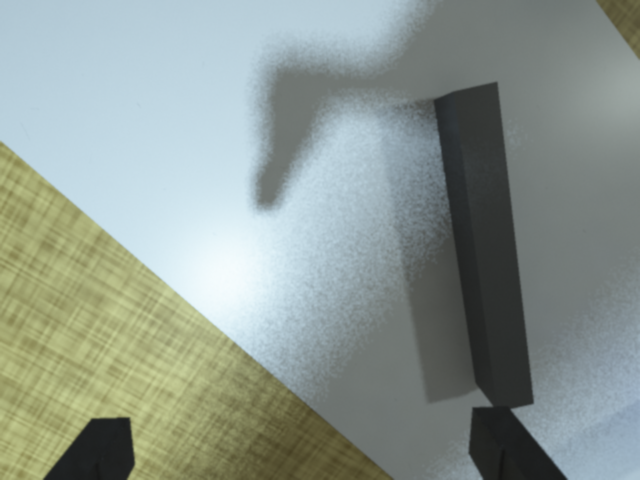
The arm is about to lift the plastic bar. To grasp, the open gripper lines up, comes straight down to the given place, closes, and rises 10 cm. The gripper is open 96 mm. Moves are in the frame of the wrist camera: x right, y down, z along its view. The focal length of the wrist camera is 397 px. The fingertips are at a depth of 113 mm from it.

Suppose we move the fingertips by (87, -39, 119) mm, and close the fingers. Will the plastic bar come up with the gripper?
Yes
